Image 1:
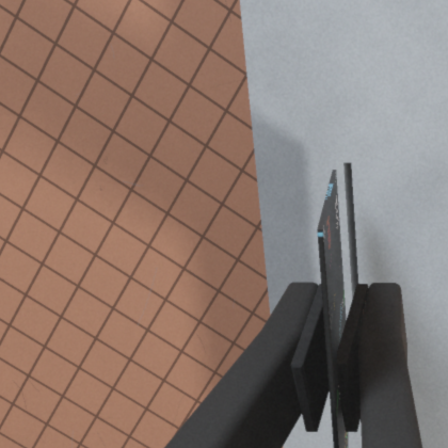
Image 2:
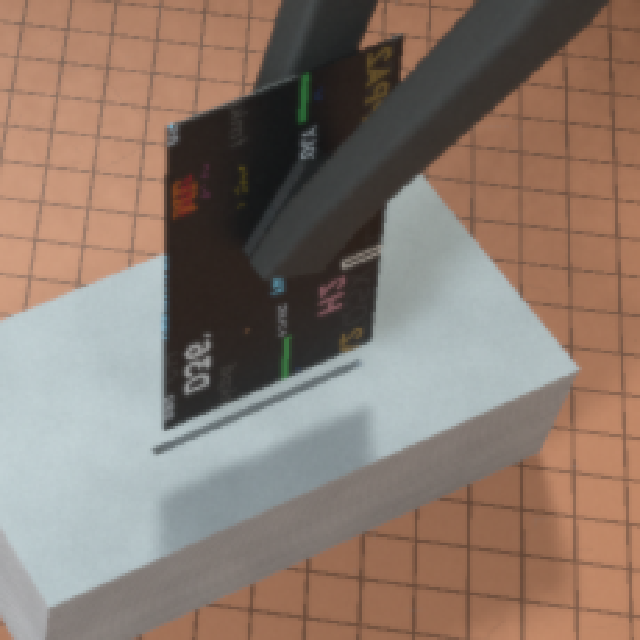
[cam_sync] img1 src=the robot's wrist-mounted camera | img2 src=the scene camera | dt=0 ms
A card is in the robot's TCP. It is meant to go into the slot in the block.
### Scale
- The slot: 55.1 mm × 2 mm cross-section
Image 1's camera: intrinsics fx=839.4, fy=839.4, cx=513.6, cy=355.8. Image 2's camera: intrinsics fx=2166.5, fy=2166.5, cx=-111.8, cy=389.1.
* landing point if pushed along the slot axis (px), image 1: (349, 267)
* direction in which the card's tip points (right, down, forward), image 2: [0.08, 0.69, 0.72]
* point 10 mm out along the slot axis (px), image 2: (265, 381)
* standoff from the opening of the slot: 10.1 mm
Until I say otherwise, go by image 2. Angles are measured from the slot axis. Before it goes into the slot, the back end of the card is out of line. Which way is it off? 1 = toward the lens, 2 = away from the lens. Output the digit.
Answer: 2
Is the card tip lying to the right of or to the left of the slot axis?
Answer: right
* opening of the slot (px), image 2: (258, 406)
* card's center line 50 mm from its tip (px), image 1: (337, 331)
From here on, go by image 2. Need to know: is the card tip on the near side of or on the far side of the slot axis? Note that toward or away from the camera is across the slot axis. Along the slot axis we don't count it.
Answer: near side
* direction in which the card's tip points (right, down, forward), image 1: [-0.17, -0.31, 0.93]
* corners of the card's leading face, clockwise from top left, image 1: (332, 175), (336, 175), (349, 369), (346, 369)
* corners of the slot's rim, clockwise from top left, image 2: (152, 448), (357, 359), (362, 365), (157, 455)
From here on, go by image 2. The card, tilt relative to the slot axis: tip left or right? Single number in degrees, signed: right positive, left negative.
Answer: 8
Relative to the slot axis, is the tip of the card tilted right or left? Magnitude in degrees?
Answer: right, 8°
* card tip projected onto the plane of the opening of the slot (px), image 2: (261, 410)
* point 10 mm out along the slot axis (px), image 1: (346, 275)
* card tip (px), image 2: (268, 385)
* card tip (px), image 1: (341, 275)
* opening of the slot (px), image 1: (353, 267)
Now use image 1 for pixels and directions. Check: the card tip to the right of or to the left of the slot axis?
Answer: left
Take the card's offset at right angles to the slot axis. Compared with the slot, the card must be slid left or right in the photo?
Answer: Right
